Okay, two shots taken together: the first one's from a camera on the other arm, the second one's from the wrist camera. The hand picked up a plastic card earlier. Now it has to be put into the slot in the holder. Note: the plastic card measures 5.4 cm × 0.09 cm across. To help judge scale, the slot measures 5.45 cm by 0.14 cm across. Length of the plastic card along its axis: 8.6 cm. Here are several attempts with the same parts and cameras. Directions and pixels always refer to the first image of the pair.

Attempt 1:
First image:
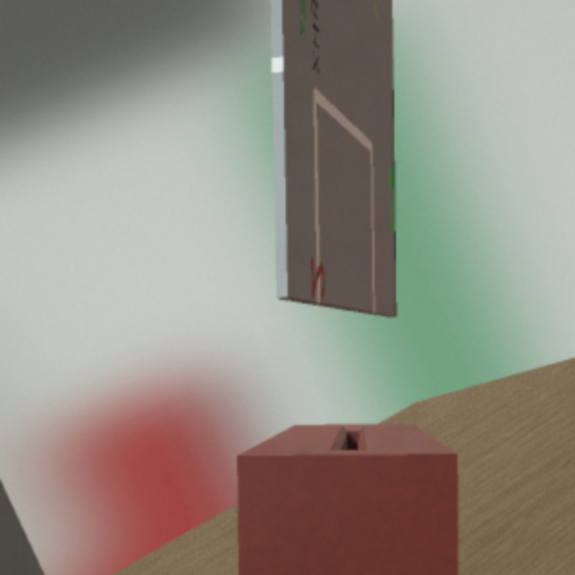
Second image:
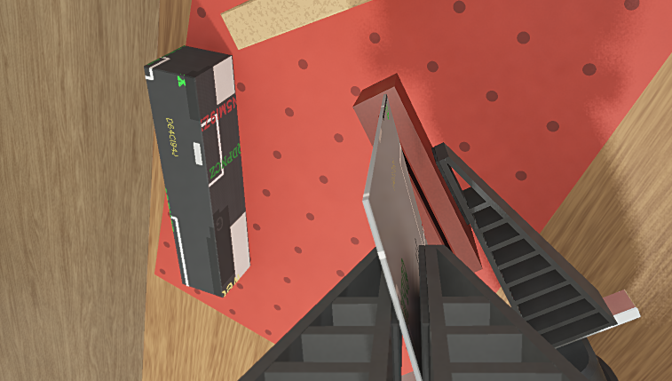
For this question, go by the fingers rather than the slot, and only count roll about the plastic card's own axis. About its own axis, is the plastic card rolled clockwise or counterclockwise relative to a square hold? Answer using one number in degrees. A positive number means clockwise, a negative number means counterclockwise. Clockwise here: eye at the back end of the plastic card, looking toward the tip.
-13.1
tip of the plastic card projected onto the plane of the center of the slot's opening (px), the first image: [351, 431]
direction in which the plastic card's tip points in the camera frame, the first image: [0.02, 1.00, 0.07]

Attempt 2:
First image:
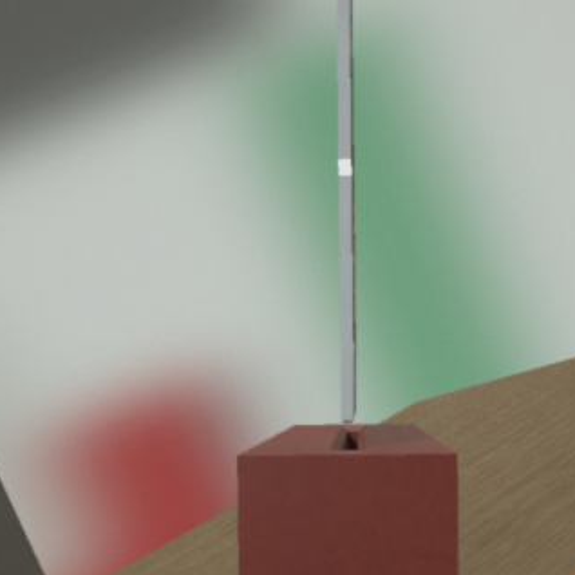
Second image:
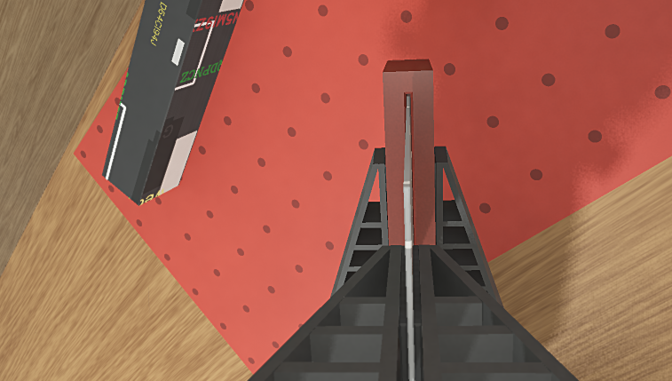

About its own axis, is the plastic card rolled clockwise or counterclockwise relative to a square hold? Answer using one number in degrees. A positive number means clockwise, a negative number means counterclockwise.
0.0
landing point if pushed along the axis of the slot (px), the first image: [351, 434]
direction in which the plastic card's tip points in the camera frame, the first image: [0.01, 1.00, 0.04]

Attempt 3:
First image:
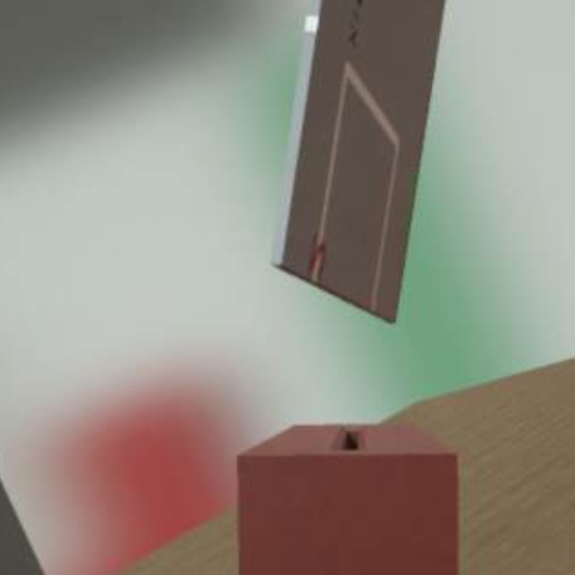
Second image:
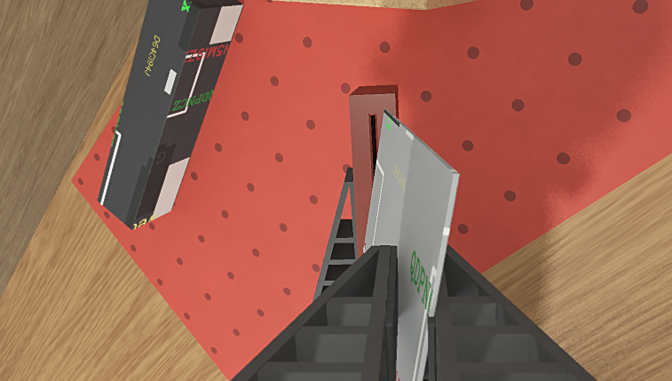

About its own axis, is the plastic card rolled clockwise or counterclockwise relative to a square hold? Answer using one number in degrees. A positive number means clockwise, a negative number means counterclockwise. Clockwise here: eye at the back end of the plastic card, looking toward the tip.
10.5
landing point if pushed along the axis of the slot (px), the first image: [348, 433]
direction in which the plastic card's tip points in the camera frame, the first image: [-0.15, 0.99, 0.05]

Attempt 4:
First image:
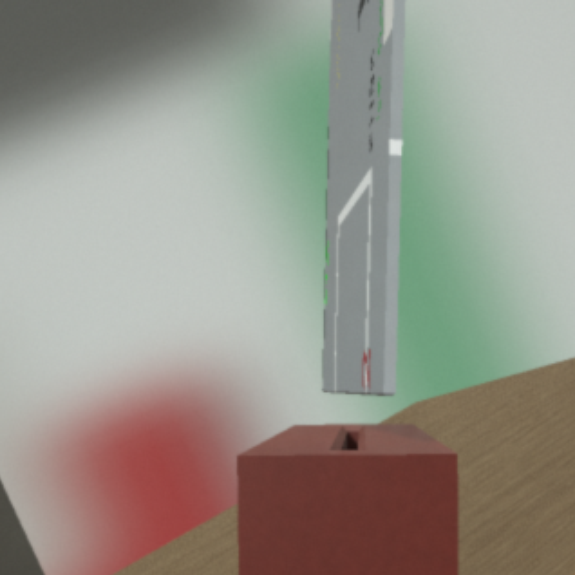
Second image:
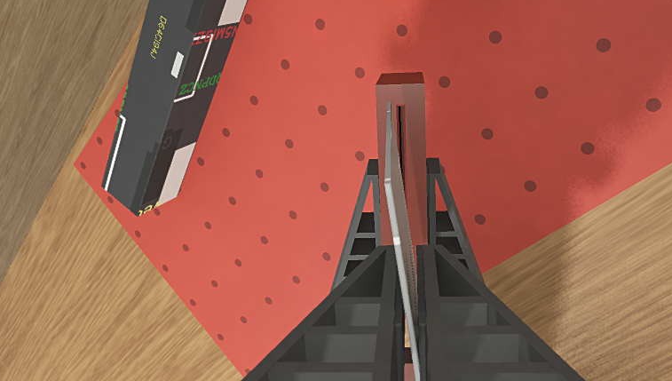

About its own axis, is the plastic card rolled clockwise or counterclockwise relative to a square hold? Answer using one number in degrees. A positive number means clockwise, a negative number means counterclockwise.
-6.7
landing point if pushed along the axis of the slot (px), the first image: [350, 433]
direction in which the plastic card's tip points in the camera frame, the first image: [-0.02, 1.00, 0.04]

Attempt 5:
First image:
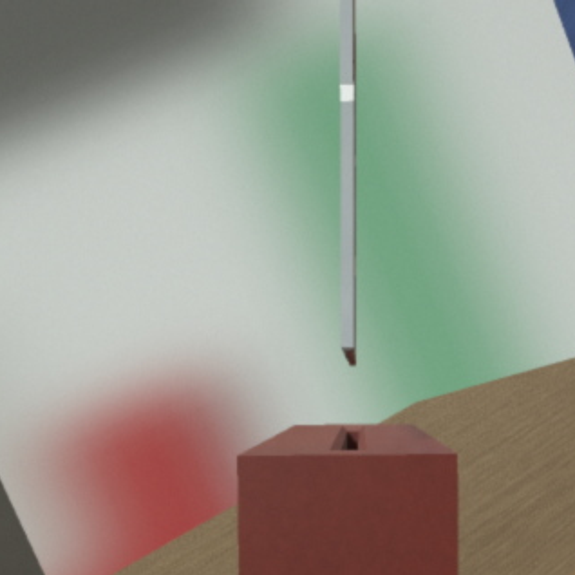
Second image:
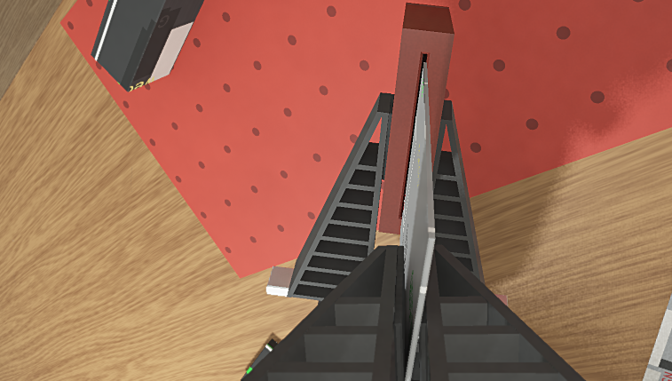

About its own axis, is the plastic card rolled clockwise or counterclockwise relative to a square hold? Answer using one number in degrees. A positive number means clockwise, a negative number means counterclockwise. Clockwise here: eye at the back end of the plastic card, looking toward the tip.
8.4
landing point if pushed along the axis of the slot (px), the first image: [351, 434]
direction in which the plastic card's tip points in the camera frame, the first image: [0.00, 1.00, 0.03]
